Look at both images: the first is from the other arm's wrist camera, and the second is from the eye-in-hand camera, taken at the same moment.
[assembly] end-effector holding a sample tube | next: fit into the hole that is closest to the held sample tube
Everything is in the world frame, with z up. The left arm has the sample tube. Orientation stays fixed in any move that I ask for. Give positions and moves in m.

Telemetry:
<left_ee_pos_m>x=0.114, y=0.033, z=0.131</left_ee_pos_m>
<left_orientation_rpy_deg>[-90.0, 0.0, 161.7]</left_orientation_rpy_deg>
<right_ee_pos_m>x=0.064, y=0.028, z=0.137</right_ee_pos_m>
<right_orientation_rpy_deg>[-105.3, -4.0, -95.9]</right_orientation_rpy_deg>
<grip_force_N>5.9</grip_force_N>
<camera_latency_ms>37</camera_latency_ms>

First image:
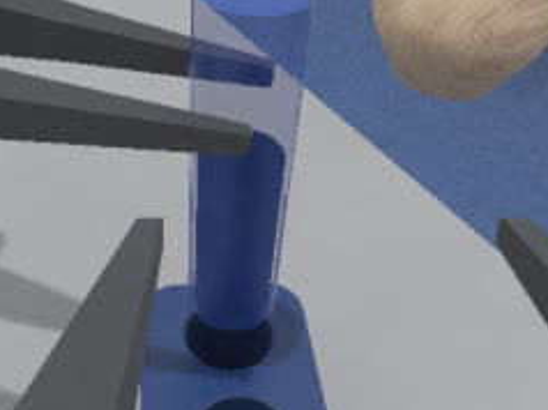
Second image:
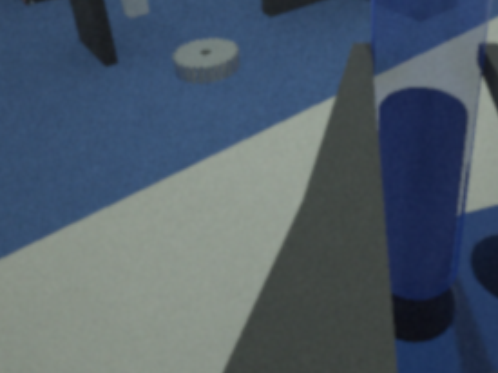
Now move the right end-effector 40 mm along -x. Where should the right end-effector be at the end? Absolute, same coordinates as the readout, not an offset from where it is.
x=0.024, y=0.028, z=0.137
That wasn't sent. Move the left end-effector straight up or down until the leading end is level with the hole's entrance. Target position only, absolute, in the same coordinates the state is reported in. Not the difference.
x=0.114, y=0.033, z=0.115
